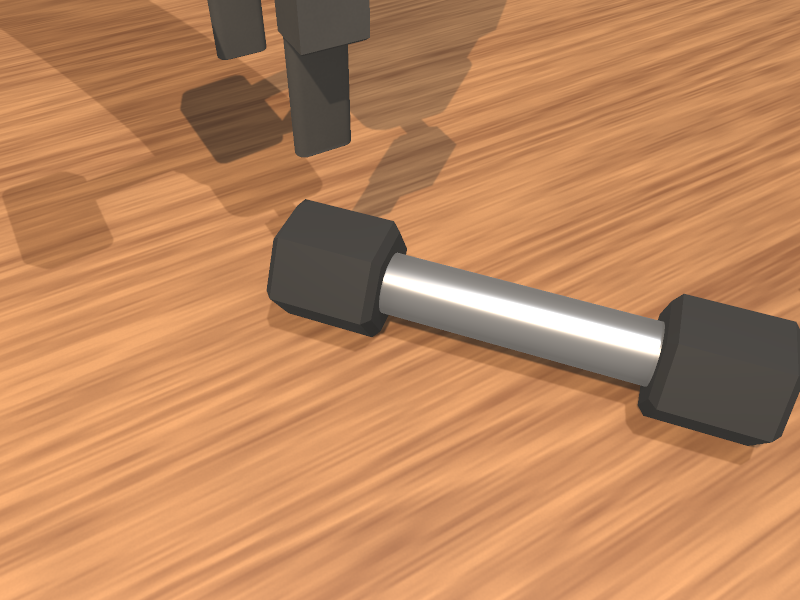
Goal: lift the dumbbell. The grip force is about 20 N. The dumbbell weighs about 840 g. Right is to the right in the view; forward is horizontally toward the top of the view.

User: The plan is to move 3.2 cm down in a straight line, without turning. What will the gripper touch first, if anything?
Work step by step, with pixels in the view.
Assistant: Path of the gripper's tip: (279, 95) to (287, 163)
Height above the table: 6.5 cm to 3.3 cm
After 2.5 cm, a finger hits the dumbbell at (303, 209).
Answer: The dumbbell
